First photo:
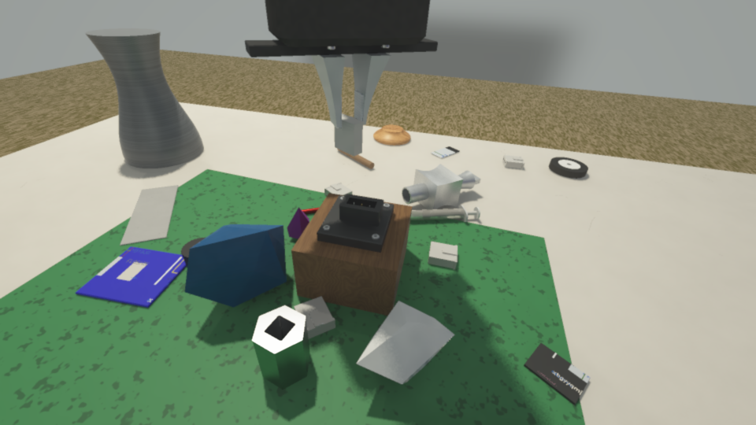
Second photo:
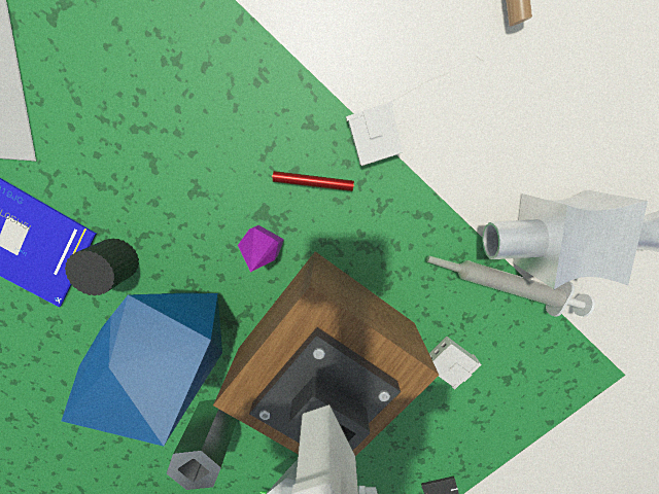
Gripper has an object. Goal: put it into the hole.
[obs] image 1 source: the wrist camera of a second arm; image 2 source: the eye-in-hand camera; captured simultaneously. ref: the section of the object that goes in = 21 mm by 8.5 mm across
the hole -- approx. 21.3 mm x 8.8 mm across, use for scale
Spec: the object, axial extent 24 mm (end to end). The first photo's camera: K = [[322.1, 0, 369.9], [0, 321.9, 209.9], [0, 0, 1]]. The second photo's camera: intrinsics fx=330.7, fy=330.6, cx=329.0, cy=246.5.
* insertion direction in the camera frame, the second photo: [0.00, -0.30, 0.95]
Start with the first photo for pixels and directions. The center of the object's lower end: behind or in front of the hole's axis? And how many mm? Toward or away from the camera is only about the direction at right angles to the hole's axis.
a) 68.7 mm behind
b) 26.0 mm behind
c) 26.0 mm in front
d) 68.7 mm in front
b
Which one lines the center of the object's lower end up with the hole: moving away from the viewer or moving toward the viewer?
toward
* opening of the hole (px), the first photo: [361, 202]
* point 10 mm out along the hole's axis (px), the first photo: [362, 191]
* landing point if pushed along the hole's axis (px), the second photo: [329, 370]
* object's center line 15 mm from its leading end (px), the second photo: [329, 483]
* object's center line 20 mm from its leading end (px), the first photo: [348, 124]
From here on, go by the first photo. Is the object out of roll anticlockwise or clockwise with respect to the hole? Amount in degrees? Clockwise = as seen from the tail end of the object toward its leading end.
clockwise, 30.5°
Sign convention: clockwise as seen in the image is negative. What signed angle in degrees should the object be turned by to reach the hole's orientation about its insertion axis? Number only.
30.5
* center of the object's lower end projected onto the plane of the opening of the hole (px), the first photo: [348, 184]
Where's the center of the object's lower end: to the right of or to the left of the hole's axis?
left
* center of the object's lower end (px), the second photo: [329, 434]
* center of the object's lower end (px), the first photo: [348, 150]
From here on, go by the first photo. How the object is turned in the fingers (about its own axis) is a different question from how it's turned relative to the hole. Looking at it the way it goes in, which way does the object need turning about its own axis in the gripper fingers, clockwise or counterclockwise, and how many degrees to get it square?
22.1° clockwise
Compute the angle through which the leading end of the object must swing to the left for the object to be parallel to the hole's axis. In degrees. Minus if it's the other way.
0.0
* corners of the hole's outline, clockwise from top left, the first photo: [349, 197], [377, 201], [374, 208], [346, 203]
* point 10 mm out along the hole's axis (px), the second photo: [329, 449]
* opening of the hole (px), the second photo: [329, 428]
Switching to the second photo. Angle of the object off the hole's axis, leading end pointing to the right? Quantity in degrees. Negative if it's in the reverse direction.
0.0
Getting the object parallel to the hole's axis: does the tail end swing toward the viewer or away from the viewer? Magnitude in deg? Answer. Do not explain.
0.0°
